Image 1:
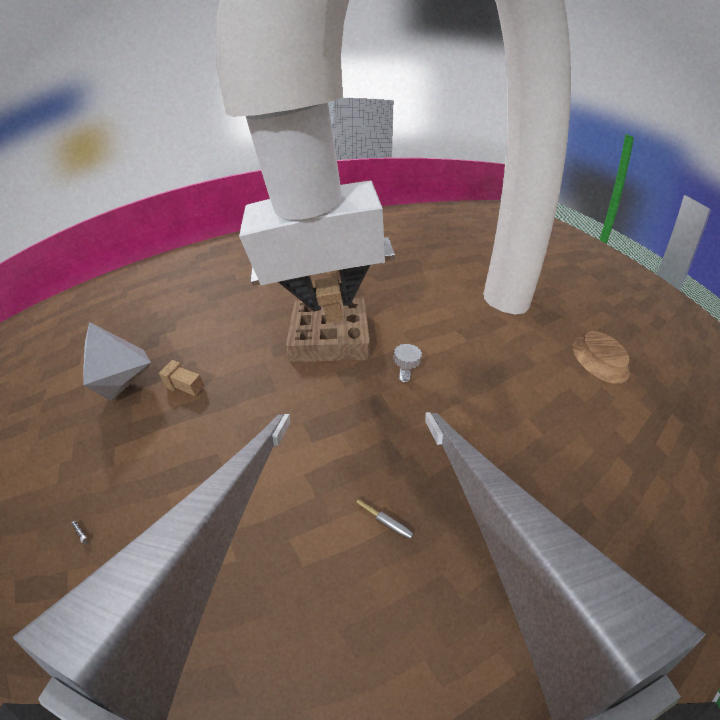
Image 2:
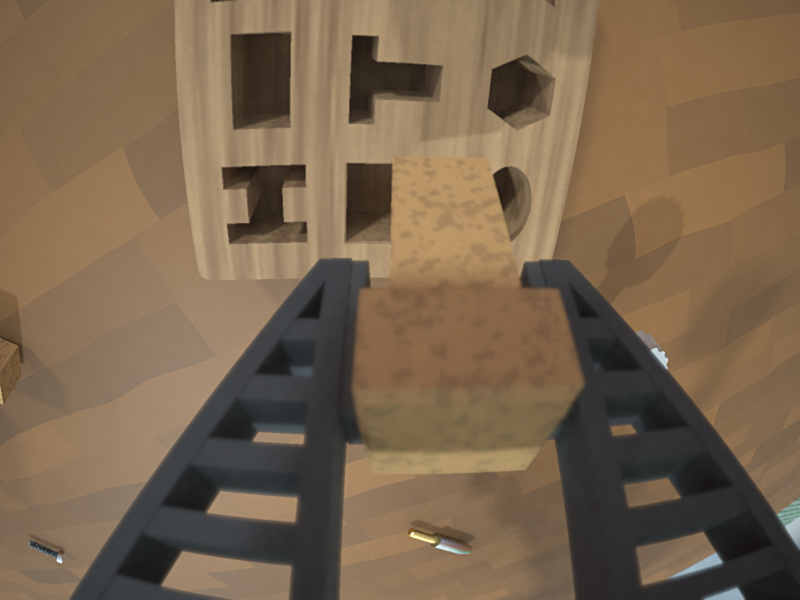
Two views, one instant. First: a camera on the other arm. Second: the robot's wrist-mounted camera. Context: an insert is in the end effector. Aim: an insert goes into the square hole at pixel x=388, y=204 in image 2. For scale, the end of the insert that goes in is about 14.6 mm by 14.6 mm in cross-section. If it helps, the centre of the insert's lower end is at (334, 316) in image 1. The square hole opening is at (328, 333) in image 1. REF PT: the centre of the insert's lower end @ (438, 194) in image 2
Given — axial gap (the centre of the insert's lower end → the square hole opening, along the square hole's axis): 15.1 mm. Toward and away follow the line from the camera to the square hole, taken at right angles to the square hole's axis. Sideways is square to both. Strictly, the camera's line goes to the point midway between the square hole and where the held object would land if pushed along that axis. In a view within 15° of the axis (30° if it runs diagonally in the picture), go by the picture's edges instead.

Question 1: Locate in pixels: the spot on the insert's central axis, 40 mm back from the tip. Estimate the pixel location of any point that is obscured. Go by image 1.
(327, 287)
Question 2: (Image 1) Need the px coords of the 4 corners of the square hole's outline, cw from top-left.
(320, 328), (337, 328), (337, 338), (319, 339)
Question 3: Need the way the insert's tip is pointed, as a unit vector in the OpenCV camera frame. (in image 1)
[0.09, 0.51, 0.86]
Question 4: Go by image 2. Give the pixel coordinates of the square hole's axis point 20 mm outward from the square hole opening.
(402, 249)
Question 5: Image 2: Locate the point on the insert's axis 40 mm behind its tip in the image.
(458, 424)
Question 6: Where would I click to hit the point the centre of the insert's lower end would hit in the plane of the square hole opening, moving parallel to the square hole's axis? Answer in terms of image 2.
(421, 168)
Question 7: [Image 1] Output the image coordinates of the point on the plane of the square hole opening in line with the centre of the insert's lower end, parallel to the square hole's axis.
(335, 328)
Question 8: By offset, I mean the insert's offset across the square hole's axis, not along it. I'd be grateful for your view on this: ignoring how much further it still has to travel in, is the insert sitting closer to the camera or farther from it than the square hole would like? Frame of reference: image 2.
closer
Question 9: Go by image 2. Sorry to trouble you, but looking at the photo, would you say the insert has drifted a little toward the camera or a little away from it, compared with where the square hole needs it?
toward
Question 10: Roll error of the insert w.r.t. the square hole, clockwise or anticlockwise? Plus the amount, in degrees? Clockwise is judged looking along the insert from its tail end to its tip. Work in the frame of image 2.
anticlockwise, 5°
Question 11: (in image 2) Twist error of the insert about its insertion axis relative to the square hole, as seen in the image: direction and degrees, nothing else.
counterclockwise 5°
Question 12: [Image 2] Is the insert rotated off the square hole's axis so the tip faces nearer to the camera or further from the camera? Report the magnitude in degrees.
nearer, 12°
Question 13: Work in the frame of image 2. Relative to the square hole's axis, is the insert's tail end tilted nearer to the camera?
no
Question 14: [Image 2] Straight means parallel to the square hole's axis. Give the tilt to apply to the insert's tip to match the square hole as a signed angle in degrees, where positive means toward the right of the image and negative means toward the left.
-13°
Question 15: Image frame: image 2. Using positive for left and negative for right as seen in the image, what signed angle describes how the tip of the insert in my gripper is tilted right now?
-13°
